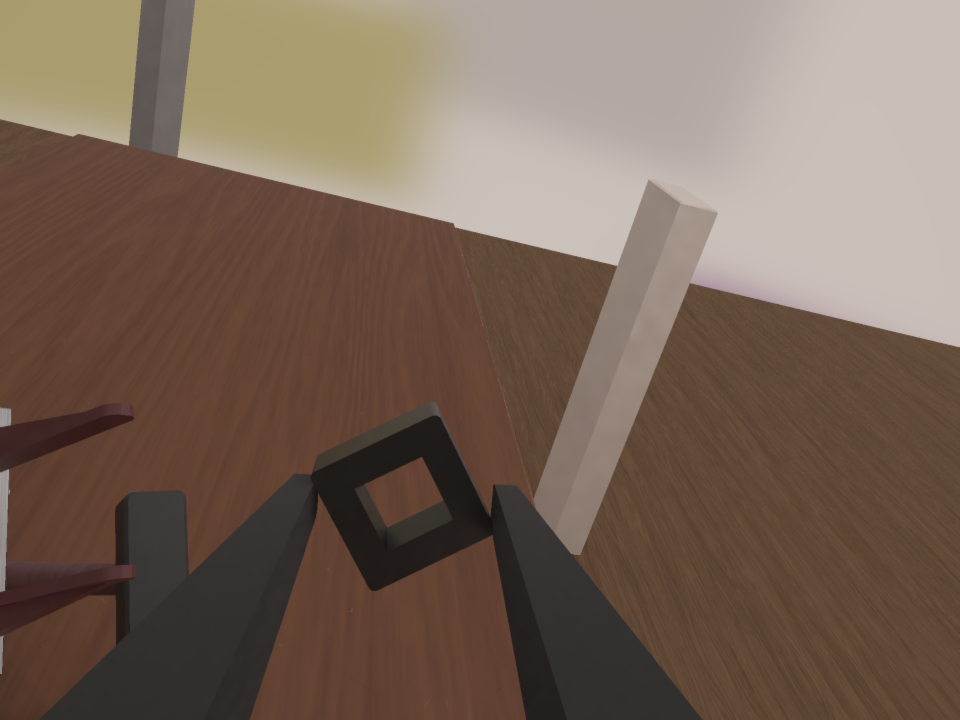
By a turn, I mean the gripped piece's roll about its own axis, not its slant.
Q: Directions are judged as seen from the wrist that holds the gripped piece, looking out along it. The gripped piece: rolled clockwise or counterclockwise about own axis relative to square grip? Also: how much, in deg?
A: 29.2 deg counterclockwise

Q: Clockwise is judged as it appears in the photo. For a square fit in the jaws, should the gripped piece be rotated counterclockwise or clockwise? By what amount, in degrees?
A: 29.2 deg clockwise
